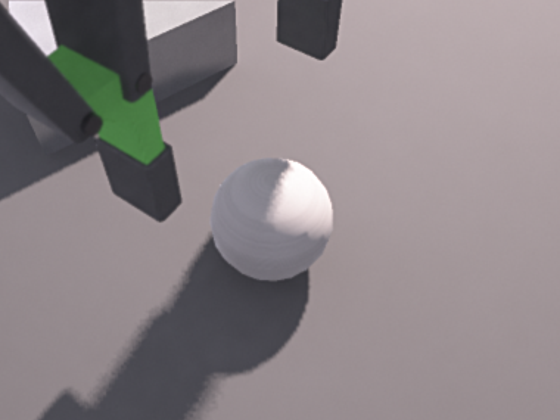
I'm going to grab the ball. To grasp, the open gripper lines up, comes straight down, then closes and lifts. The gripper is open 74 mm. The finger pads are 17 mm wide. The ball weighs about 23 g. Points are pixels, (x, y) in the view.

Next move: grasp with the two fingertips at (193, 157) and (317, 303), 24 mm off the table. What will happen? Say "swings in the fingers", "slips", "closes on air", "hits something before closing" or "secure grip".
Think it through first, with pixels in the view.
Way in: clear.
The fingers overlap it by 18 mm from their tips.
Width at the pads: 40 mm
Once gripped, the pads press on it about 10° from head-on.
Weight: about 23 g
Center of mass: (271, 219), 8 mm horizontally from the middle of where it's gripped
The pads can hold that.
Answer: secure grip
